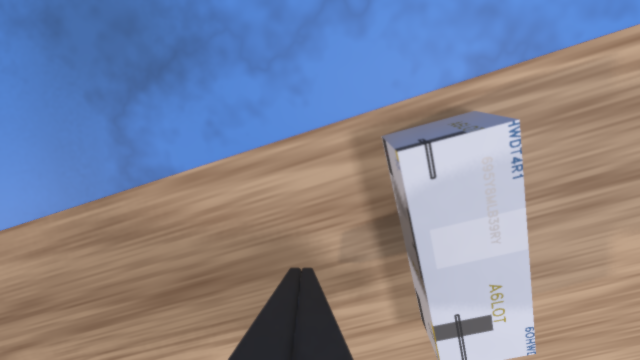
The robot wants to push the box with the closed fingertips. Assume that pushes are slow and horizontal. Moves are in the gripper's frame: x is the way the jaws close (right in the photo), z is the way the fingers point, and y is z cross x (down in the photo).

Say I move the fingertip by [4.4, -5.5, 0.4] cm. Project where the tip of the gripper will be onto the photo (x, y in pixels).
[421, 150]

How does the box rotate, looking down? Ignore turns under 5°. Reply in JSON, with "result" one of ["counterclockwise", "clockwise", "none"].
{"result": "clockwise"}
